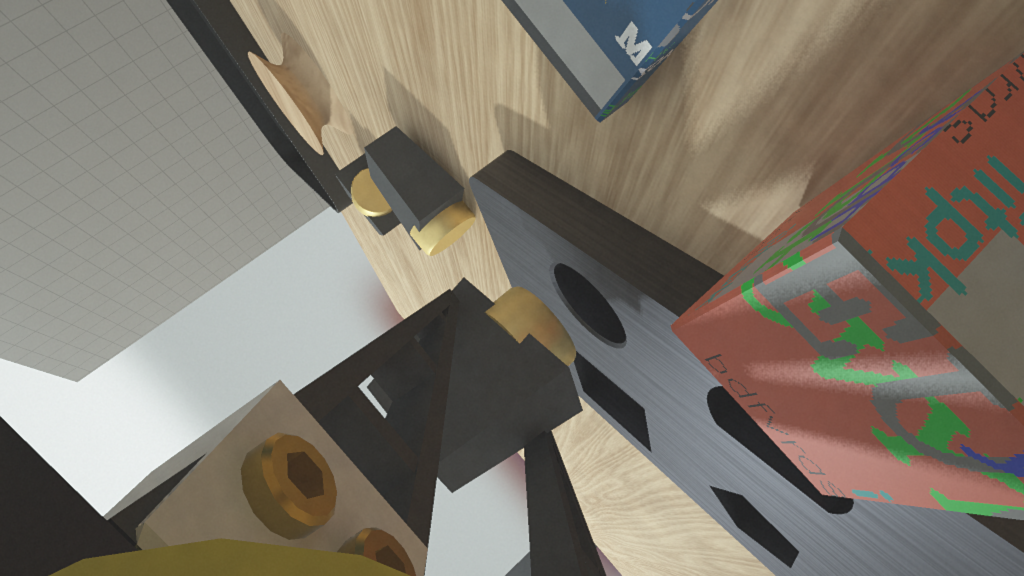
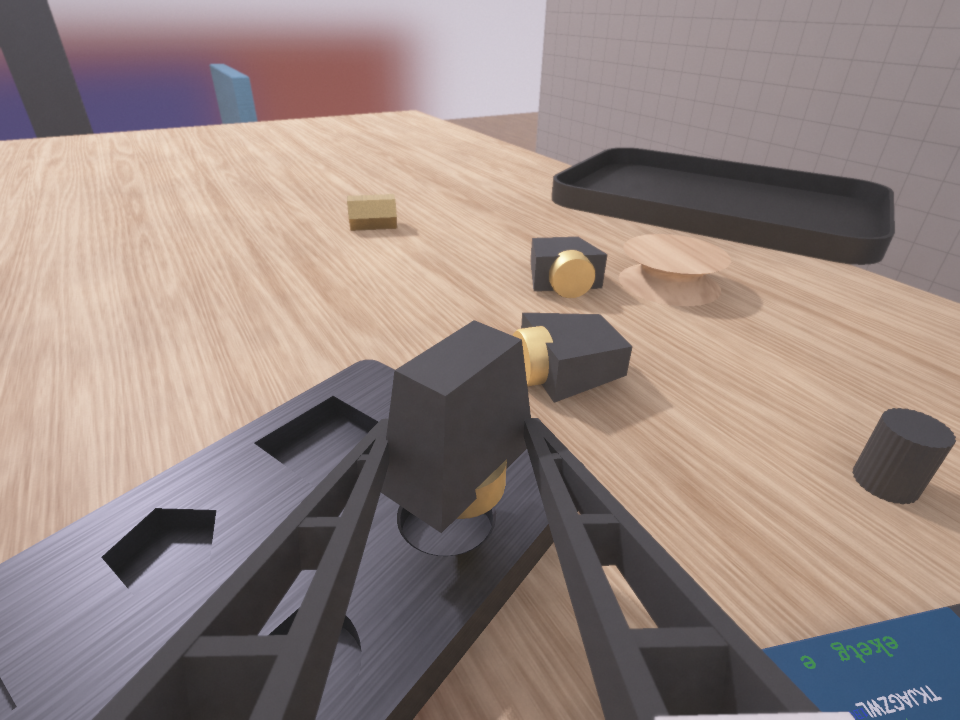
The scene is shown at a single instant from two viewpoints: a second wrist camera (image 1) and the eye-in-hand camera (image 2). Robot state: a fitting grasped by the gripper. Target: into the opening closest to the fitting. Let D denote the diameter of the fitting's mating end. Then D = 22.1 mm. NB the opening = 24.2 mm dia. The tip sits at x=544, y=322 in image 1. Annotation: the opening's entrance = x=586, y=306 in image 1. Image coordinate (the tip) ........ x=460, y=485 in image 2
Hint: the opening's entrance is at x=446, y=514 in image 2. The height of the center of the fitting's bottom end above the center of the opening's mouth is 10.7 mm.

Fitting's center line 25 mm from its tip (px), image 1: x=460, y=394
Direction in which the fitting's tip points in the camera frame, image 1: [0.75, -0.61, 0.26]
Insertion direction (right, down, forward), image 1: [0.75, -0.61, 0.24]
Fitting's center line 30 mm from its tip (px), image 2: x=461, y=389
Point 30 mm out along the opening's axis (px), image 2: x=444, y=425
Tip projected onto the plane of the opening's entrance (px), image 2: x=460, y=514
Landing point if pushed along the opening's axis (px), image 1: x=577, y=293

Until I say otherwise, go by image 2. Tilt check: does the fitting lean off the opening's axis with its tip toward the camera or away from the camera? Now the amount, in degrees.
Away, 1.0°

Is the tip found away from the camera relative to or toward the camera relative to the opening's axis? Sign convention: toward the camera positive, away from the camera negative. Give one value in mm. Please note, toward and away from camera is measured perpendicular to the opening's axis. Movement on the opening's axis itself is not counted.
0.2
